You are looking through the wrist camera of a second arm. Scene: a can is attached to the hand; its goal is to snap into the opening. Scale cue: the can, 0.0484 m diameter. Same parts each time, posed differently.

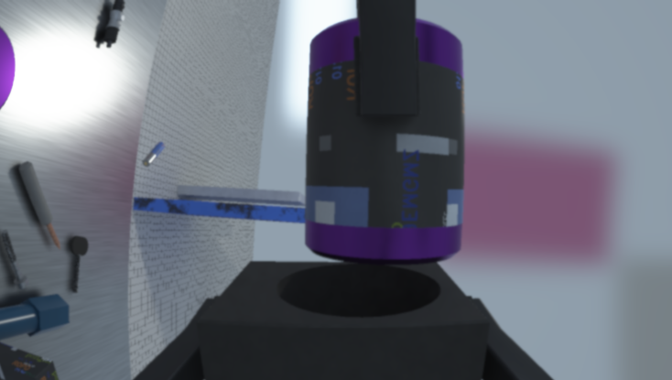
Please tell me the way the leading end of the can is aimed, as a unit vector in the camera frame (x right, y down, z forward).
[-0.02, 1.00, 0.08]
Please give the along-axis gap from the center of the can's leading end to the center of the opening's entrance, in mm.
12.6

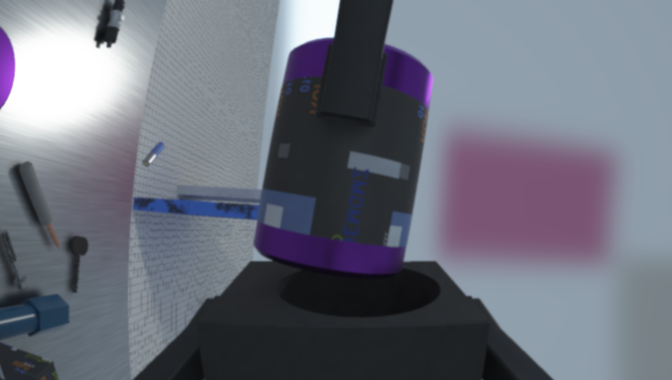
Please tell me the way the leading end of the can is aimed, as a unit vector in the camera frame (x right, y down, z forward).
[-0.17, 0.98, 0.03]
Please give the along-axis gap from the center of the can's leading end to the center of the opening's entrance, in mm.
8.0

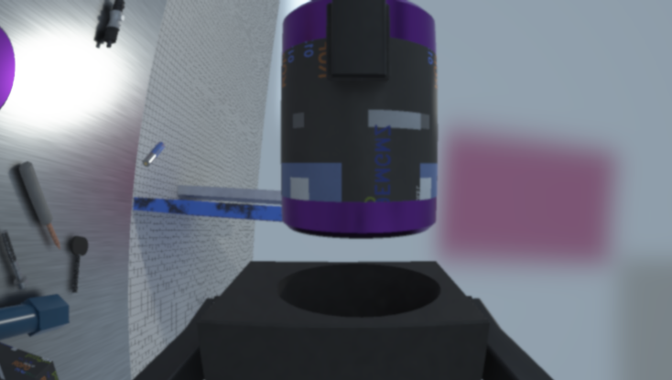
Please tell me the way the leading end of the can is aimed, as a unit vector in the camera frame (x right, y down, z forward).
[0.00, 0.99, 0.14]
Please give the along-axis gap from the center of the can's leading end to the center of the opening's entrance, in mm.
20.1

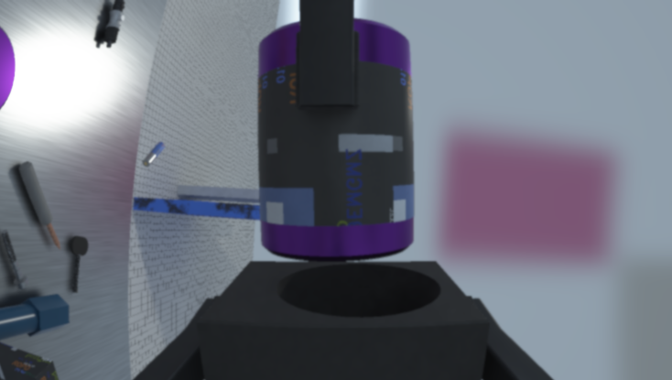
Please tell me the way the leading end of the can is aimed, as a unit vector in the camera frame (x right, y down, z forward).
[0.02, 0.99, 0.11]
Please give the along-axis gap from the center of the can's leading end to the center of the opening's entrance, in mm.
13.2

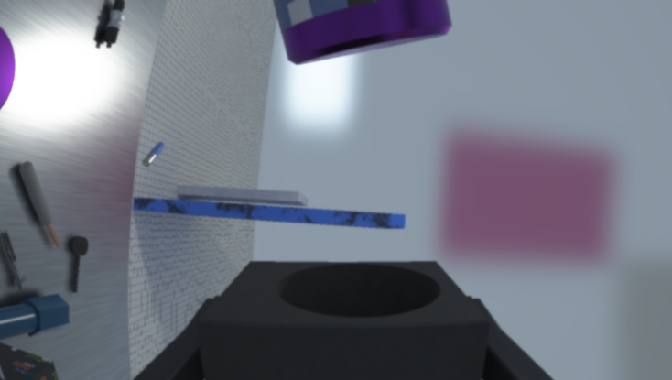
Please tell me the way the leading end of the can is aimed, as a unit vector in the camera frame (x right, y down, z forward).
[0.22, 0.91, 0.35]
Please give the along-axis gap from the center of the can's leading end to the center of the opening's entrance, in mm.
73.3

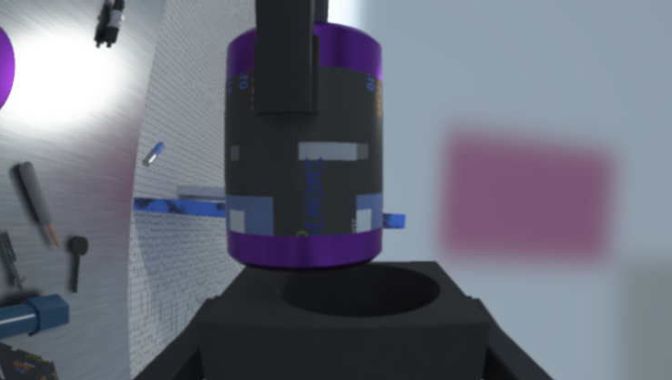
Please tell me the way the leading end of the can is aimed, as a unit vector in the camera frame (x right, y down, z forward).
[0.00, 0.99, 0.11]
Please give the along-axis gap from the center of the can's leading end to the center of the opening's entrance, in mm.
11.2

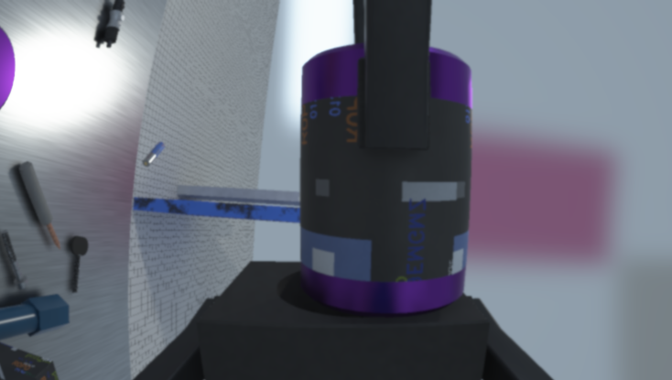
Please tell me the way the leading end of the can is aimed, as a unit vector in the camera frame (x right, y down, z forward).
[-0.01, 0.99, 0.13]
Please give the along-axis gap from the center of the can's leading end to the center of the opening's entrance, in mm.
2.5
